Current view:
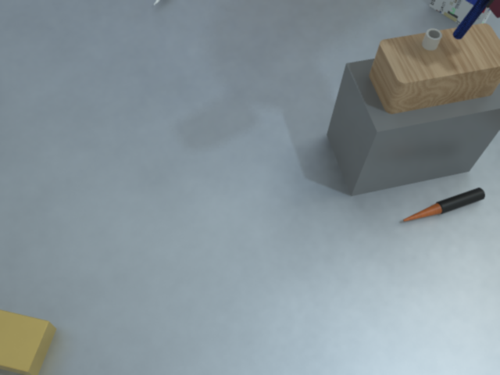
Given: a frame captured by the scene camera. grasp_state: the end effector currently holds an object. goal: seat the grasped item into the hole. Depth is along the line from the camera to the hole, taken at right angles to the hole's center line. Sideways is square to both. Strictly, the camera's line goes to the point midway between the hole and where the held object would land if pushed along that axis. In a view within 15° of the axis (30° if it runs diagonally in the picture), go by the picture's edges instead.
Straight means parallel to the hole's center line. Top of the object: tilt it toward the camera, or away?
Away

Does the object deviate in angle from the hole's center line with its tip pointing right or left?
left

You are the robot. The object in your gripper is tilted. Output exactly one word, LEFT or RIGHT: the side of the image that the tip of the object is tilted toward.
LEFT

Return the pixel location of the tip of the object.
(457, 35)

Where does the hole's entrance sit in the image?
(434, 34)

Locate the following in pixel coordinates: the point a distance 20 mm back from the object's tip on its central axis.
(470, 18)

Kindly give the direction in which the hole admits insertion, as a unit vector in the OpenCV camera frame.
[-0.04, 0.50, 0.86]

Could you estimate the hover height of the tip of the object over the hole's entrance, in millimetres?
0.8 mm

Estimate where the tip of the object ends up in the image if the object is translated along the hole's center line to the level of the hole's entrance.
(457, 36)

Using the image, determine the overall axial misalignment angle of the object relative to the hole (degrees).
10°
